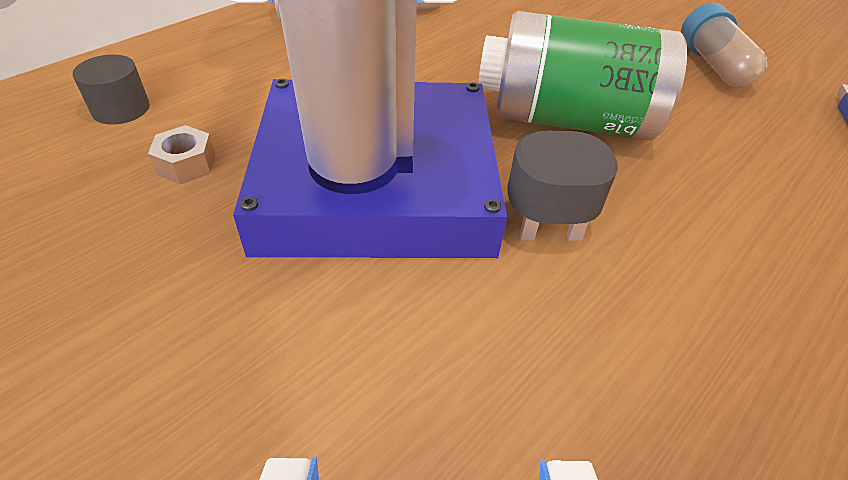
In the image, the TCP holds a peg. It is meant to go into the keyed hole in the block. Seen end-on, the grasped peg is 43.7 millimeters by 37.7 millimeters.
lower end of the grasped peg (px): (352, 152)
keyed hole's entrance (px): (354, 163)
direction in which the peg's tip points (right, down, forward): [-0.03, 0.61, 0.79]
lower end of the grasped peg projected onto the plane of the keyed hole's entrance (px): (353, 173)
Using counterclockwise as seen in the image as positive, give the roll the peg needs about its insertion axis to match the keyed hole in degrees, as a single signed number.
-4
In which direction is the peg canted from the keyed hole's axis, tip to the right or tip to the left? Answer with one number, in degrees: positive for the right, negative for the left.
1
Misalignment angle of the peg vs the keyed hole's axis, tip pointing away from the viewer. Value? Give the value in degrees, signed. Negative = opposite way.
5
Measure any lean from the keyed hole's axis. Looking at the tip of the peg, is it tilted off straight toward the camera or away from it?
Away
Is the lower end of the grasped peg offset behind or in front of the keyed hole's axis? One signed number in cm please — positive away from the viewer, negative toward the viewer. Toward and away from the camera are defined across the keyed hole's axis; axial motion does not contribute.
-0.7
